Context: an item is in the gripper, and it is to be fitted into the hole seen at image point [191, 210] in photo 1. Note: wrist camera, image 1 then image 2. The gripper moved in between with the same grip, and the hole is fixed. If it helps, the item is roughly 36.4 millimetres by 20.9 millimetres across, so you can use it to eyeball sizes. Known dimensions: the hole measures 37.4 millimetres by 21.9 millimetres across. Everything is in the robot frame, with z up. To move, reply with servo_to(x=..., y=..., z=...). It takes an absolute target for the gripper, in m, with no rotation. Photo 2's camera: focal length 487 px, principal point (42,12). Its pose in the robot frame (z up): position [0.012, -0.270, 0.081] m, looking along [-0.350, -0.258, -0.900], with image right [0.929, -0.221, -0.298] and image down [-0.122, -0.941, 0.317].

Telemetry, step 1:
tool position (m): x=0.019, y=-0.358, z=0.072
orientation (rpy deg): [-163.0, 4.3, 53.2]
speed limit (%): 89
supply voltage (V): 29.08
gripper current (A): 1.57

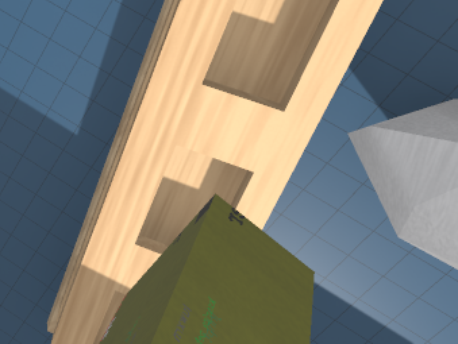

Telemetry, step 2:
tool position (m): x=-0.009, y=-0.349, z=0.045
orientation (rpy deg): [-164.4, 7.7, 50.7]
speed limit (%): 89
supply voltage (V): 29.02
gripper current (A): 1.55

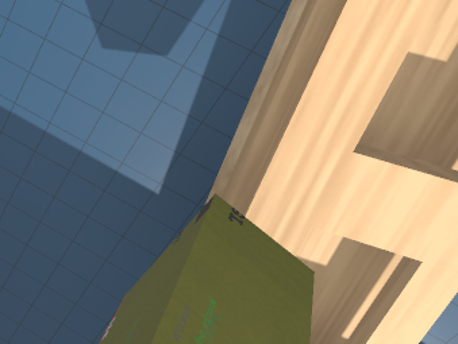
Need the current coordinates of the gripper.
x=-0.009, y=-0.349, z=0.045
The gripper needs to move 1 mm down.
servo_to(x=-0.009, y=-0.349, z=0.044)
